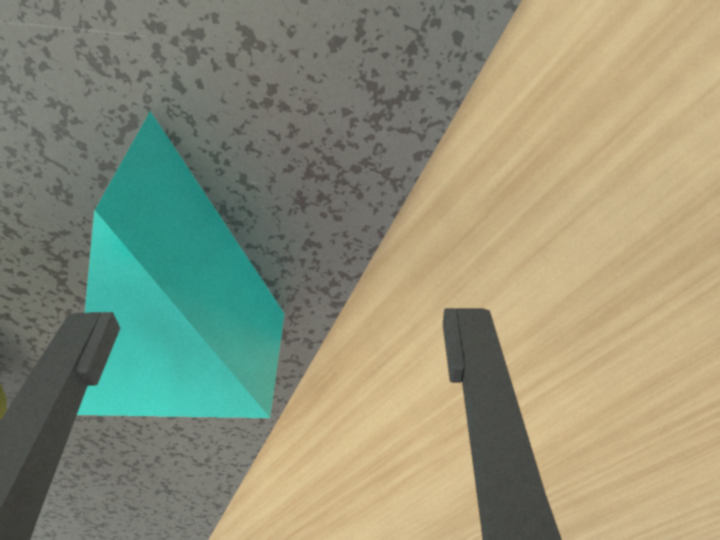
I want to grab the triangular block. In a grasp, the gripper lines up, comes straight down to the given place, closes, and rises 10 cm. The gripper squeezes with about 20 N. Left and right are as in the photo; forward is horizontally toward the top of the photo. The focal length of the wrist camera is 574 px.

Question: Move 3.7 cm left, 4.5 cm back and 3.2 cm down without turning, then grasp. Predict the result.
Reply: It's held firmly, and lifts cleanly.

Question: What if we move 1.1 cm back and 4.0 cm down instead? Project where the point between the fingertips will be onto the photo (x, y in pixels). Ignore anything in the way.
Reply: (300, 230)

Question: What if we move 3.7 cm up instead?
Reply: (252, 498)

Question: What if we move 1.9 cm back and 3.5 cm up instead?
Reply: (268, 533)

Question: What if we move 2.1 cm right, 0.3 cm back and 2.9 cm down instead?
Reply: (383, 236)
